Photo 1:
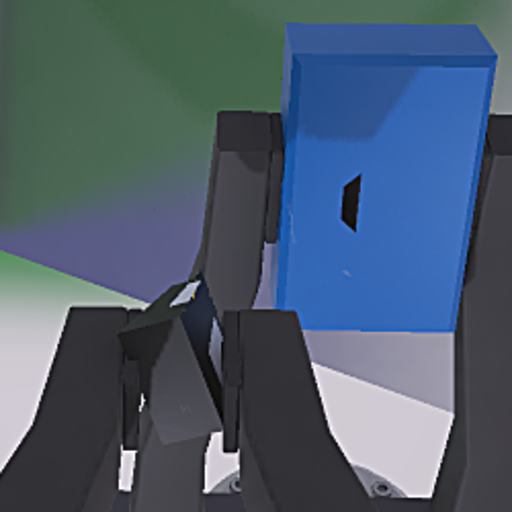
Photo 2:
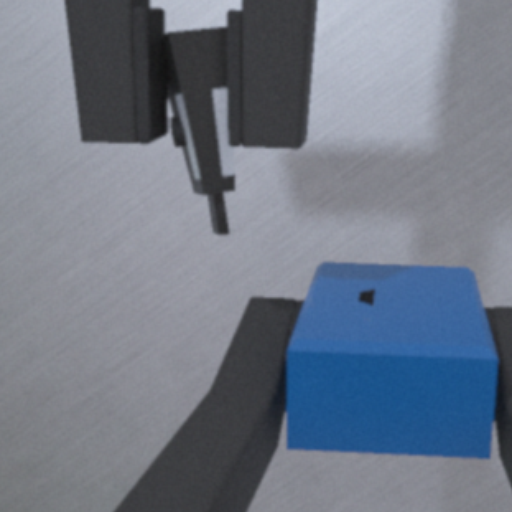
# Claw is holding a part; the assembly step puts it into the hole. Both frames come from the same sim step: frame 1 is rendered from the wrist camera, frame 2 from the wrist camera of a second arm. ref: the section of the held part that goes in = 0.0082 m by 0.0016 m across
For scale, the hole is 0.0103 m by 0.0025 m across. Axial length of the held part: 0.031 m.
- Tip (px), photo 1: [204, 292]
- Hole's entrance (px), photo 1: [350, 203]
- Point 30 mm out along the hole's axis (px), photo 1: [374, 293]
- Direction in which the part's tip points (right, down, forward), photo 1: [0.20, -0.42, 0.89]
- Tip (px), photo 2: [220, 233]
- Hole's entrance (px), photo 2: [366, 296]
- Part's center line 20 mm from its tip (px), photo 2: [201, 106]
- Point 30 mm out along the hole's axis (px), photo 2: [372, 120]
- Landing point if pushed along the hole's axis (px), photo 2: [221, 308]
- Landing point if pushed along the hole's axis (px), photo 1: [204, 255]

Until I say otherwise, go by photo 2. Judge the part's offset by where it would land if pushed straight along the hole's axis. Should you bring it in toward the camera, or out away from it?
Out away from it

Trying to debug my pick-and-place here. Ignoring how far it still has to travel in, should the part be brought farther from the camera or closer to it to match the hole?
Farther

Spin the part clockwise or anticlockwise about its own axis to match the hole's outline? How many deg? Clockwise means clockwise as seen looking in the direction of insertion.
Clockwise, 22°

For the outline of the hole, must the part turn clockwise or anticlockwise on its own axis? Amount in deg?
Clockwise, 22°

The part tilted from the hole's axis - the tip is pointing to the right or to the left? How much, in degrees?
Right, 8°

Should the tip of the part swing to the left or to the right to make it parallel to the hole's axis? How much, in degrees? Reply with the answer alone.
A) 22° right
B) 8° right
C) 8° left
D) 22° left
C

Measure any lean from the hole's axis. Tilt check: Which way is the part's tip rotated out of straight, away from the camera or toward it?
The tip is rotated 6° toward the camera.

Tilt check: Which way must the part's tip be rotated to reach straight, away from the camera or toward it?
The tip must be rotated 6° away from the camera.

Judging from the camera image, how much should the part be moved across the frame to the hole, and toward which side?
24.3 mm toward the right

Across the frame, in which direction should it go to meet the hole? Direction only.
right
